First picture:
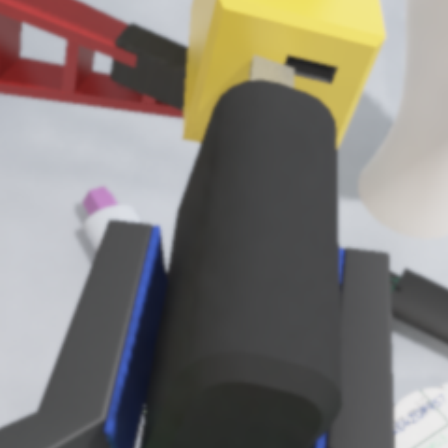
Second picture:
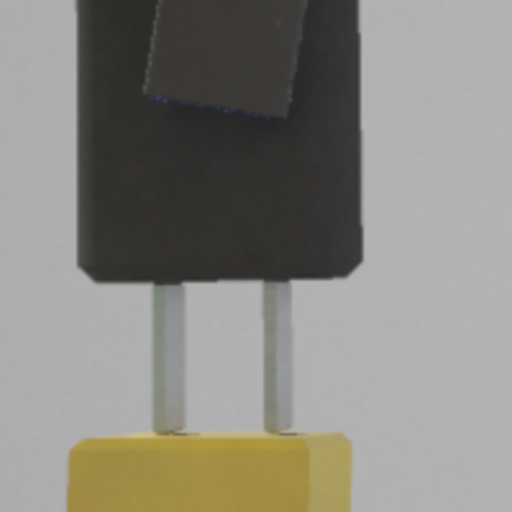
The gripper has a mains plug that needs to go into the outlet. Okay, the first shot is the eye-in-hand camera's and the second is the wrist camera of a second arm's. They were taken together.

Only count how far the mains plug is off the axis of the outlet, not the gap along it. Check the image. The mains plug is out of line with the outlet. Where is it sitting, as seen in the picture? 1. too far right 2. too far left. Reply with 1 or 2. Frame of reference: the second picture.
2
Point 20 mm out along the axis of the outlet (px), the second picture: (239, 266)
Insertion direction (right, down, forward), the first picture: [-0.03, -0.80, 0.60]
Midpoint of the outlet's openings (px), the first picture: (297, 104)
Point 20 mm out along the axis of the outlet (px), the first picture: (303, 192)
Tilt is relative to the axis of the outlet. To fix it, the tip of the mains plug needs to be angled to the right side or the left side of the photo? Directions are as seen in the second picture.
It needs to be angled to the left side.
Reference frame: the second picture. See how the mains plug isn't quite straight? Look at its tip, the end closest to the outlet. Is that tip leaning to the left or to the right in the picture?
Right
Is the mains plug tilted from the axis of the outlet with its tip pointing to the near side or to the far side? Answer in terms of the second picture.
Far side
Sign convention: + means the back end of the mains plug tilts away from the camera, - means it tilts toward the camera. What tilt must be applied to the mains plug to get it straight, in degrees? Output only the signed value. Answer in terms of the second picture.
+3
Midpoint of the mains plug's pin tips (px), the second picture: (224, 431)
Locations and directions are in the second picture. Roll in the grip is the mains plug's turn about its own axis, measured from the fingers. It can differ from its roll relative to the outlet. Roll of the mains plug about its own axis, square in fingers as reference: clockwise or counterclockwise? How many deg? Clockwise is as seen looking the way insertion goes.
16° clockwise
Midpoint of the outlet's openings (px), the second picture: (234, 434)
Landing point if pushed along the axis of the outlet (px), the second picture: (224, 435)
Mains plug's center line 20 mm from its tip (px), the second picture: (222, 257)
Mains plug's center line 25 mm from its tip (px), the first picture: (249, 208)
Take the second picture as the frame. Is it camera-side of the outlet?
Yes.
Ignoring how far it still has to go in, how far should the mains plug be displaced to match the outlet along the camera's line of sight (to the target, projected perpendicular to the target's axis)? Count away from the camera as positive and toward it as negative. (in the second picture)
+6 mm
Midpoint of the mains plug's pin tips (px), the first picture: (258, 99)
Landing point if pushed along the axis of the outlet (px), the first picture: (258, 97)
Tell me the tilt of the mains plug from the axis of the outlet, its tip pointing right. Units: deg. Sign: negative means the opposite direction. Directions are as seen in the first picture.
3
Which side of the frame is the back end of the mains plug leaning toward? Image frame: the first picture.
Left
